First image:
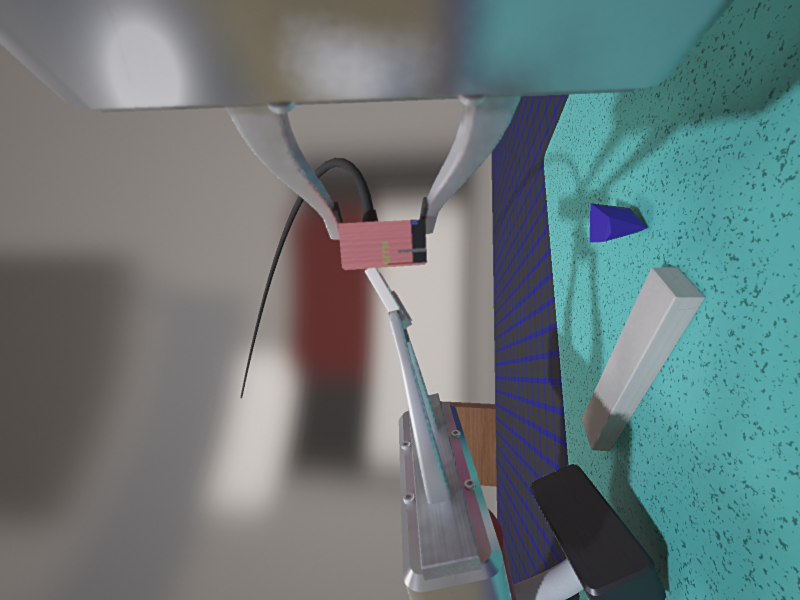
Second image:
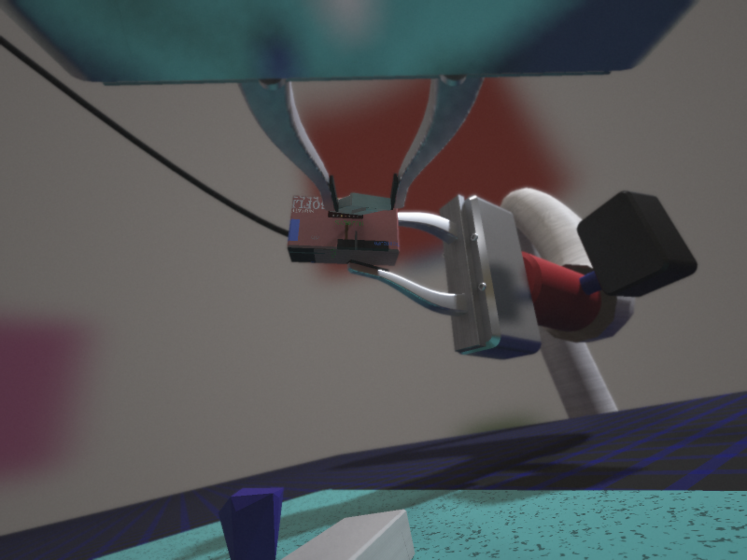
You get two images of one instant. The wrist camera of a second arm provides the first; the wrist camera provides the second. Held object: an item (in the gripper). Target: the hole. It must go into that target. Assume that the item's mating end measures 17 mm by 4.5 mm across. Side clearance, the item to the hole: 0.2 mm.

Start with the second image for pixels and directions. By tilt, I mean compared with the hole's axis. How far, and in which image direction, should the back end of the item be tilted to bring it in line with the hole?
25° to the left
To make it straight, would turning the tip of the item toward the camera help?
Yes
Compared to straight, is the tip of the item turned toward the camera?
No
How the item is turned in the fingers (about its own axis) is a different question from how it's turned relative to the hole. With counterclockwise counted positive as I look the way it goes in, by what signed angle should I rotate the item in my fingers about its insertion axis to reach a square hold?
5°
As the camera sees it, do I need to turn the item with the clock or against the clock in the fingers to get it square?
against
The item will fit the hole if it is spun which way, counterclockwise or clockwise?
clockwise
